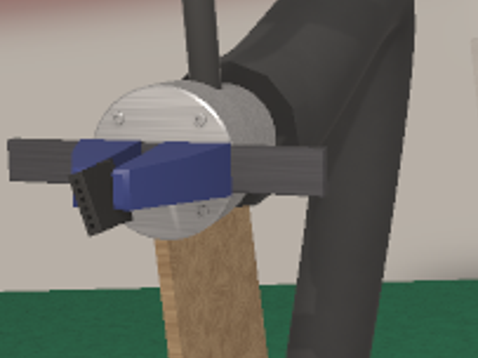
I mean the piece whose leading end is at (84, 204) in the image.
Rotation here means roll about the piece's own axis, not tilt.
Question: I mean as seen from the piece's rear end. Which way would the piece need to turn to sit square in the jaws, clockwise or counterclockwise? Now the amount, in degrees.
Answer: Counterclockwise, 19.2°

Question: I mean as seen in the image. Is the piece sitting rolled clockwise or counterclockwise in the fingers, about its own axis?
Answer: Counterclockwise

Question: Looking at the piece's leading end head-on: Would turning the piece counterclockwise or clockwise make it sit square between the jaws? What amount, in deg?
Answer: Clockwise, 19.2°
